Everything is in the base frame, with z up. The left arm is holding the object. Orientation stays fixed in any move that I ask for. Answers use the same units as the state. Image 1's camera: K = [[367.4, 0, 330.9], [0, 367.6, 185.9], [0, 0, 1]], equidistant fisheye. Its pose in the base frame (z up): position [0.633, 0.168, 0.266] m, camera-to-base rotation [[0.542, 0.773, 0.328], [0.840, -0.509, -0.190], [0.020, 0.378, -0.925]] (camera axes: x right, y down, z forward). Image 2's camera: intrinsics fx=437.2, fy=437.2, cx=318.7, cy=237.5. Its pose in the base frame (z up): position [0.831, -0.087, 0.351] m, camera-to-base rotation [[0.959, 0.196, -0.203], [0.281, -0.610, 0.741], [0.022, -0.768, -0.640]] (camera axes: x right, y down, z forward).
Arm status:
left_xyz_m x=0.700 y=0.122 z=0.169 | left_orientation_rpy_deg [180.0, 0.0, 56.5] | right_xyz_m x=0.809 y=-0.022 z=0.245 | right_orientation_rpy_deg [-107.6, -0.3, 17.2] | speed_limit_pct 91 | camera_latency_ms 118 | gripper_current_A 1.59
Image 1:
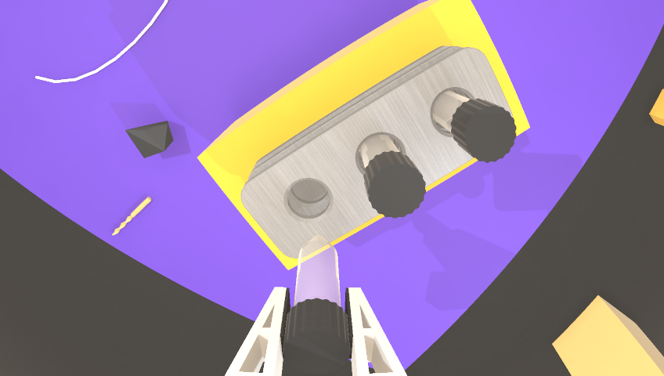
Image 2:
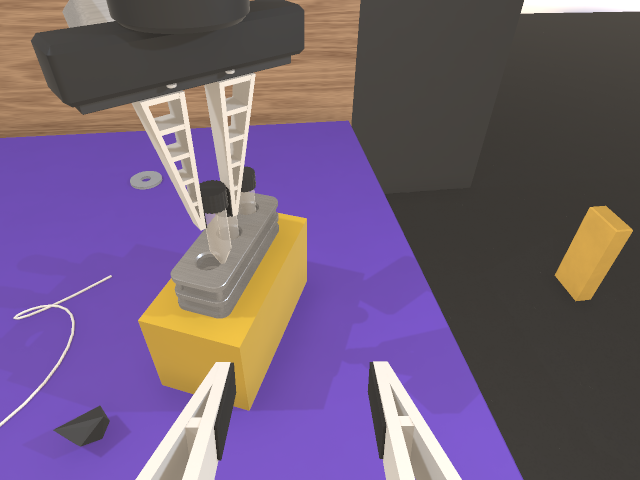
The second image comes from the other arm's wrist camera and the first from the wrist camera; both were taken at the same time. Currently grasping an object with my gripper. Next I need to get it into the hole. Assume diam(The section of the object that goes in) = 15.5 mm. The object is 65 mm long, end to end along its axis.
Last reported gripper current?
1.59 A
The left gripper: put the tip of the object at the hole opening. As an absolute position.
x=0.685 y=0.127 z=0.162
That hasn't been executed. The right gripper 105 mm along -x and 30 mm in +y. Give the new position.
x=0.704 y=0.008 z=0.245
